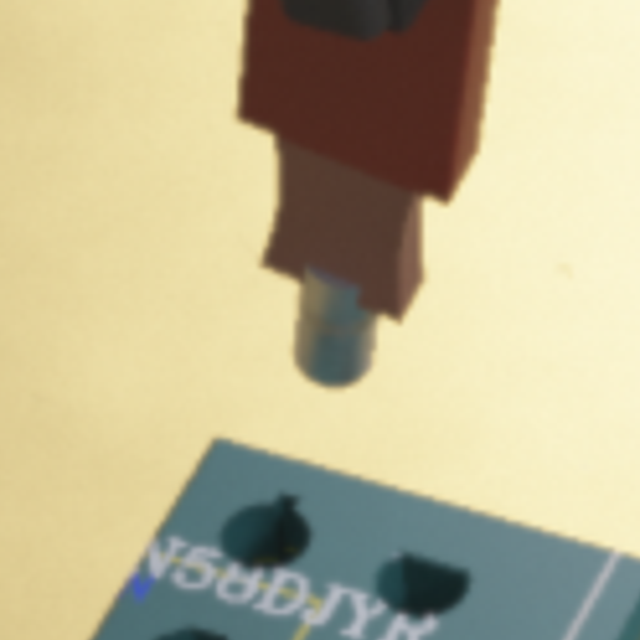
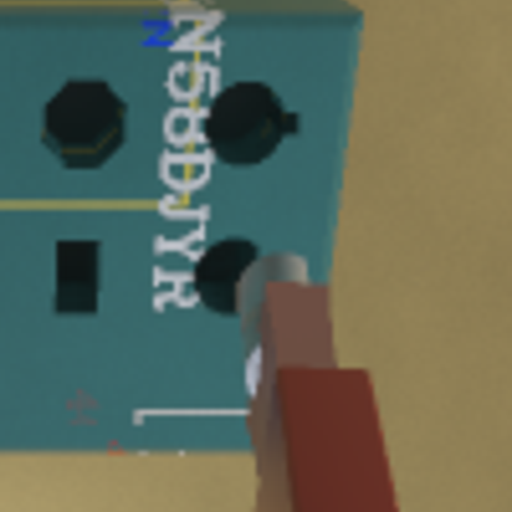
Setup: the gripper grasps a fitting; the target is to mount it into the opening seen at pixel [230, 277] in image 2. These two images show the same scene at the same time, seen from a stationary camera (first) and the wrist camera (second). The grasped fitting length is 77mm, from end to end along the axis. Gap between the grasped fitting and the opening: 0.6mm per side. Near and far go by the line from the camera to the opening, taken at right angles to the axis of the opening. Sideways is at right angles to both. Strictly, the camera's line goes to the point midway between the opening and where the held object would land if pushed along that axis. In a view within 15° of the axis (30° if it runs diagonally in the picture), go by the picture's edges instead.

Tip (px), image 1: (333, 357)
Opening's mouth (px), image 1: (422, 582)
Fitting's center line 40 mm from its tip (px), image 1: (360, 105)
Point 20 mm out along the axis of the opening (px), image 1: (410, 444)
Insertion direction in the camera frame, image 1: [0.03, 0.61, 0.79]
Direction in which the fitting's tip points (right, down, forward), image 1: [-0.11, 0.48, 0.87]
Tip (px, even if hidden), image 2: (277, 288)
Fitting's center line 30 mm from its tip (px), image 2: (299, 447)
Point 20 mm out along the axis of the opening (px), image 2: (258, 329)
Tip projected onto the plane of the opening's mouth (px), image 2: (233, 214)
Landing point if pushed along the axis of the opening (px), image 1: (353, 565)

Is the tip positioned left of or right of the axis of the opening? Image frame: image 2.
Right

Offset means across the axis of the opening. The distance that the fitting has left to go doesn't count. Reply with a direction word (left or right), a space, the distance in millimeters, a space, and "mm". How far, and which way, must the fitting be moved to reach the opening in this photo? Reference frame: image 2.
left 4 mm

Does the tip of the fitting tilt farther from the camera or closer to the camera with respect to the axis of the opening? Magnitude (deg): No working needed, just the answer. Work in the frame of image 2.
Closer, 6.1°

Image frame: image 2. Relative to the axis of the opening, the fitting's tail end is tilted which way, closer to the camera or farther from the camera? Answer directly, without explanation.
Farther

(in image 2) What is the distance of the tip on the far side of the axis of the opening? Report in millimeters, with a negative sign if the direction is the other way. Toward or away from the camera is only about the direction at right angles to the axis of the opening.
-6

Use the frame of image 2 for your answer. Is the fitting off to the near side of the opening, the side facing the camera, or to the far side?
near

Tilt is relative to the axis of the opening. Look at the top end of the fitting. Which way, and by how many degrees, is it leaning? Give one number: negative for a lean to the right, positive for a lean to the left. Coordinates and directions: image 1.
-7.0°

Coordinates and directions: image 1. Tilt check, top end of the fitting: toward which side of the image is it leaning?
Right
